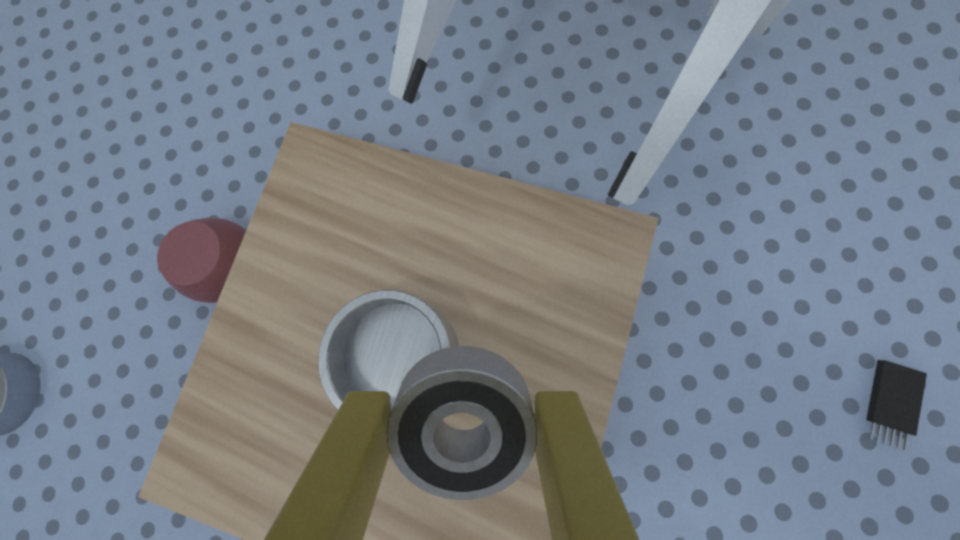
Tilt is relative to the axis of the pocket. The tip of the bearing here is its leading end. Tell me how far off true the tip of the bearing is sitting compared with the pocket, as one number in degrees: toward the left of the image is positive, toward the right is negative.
4°
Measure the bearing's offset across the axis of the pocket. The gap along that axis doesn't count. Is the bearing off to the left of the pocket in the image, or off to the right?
It's off to the right.
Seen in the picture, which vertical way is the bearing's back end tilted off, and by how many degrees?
Down, 25°
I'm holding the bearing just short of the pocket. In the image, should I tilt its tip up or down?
Down
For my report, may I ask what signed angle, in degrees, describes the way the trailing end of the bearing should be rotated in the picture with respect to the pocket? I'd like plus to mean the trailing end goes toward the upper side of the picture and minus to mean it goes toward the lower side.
+25°
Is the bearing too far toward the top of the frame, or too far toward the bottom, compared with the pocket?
Too far toward the bottom
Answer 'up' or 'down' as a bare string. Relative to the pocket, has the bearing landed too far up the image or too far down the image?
down
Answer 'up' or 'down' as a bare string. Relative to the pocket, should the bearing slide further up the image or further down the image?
up
